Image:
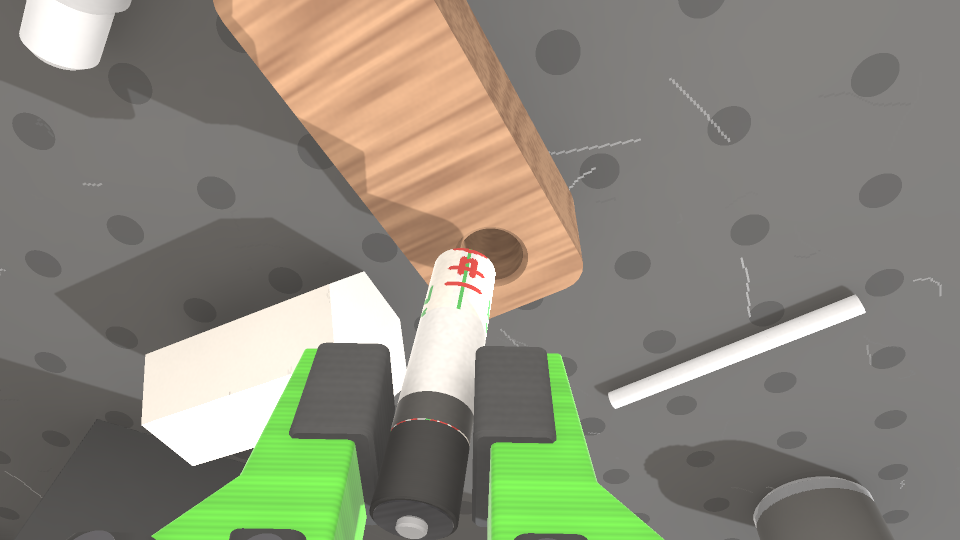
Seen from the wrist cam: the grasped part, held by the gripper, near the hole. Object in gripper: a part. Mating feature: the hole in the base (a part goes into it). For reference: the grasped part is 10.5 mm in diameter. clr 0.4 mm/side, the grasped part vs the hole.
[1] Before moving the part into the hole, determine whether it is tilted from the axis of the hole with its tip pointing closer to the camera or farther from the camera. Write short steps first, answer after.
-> Tip at (465, 270)
30 mm back along its center line: (434, 419)
If it were straight, that would be at (449, 409)
The difference has a component of 12.8 px farther from the camera
At about 4.91 px/mm, that's 12.8 / 4.91 = 2.6 mm
Its tail end leans asin(2.6 / 30) = 5° that way, so its tip points closer to the camera
Answer: closer
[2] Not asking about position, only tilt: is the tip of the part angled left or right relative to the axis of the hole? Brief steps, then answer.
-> Tip at (465, 270)
30 mm back along its center line: (434, 419)
If it were straight, that would be at (449, 409)
The difference has a component of 15.4 px left
At about 7.59 px/mm, that's 15.4 / 7.59 = 2.0 mm
Its tail end leans asin(2.0 / 30) = 4° that way, so its tip points right
Answer: right
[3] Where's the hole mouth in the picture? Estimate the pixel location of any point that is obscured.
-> (491, 257)
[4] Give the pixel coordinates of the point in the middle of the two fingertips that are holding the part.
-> (434, 392)
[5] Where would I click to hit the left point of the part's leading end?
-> (435, 266)
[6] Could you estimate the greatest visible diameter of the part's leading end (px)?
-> 59
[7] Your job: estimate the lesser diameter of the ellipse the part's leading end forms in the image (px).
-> 43
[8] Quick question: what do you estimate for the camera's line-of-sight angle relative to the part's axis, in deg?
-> 43
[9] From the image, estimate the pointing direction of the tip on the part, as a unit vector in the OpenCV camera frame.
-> [0.11, -0.67, 0.74]
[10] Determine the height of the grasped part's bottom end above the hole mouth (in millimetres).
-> 4.3
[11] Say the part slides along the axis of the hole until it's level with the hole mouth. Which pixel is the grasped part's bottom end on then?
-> (466, 255)
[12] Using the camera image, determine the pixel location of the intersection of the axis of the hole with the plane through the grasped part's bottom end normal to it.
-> (490, 272)
